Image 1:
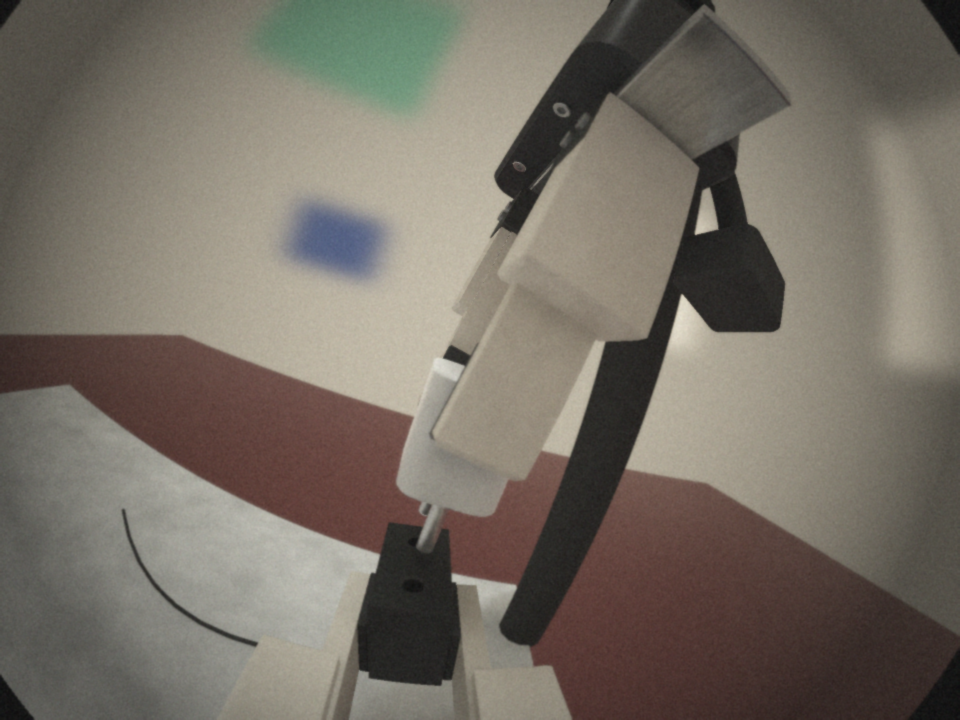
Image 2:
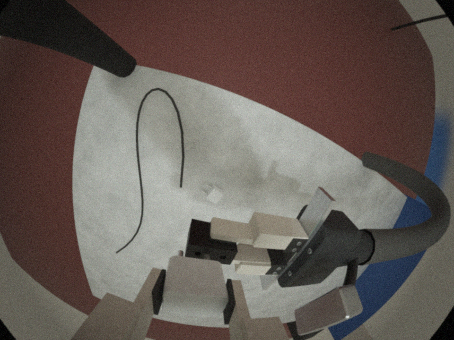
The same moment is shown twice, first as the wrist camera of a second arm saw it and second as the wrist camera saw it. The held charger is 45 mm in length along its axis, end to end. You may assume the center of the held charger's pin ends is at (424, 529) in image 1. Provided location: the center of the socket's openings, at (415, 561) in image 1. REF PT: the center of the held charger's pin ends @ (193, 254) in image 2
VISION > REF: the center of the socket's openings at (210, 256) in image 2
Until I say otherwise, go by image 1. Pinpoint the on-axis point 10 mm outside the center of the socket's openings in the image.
(418, 528)
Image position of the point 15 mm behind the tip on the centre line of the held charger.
(441, 485)
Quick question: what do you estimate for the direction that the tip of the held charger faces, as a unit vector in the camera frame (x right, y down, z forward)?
[-0.34, 0.94, 0.04]
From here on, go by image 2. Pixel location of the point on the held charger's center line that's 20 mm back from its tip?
(193, 273)
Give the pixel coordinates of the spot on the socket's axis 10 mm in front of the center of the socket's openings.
(210, 266)
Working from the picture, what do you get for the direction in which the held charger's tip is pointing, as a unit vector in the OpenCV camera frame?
[-0.14, -0.20, 0.97]
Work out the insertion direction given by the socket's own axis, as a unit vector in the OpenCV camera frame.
[-0.05, -0.38, 0.92]
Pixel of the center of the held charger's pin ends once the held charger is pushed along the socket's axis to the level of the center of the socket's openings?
(193, 251)
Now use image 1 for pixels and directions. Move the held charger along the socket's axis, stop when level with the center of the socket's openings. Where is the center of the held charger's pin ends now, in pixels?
(423, 535)
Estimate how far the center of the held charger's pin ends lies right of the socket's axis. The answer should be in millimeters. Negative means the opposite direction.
1.5
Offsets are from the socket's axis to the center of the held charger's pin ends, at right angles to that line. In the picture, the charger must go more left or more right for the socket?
More left
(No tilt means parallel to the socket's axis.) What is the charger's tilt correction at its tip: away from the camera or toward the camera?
The tip needs 1.7° toward the camera.
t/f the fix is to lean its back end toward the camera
false
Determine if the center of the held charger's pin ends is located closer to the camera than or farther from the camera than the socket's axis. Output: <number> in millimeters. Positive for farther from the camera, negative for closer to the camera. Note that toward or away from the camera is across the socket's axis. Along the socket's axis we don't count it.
12.9
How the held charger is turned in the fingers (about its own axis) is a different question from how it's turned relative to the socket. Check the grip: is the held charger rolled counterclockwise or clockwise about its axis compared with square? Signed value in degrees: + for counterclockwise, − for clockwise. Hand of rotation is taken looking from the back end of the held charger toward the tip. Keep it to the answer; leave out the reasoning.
-4.5
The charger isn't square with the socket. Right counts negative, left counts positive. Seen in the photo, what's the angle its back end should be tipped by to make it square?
11.8°
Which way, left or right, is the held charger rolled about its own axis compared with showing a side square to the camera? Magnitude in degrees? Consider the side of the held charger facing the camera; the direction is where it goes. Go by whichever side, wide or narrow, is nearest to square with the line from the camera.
10.0° right
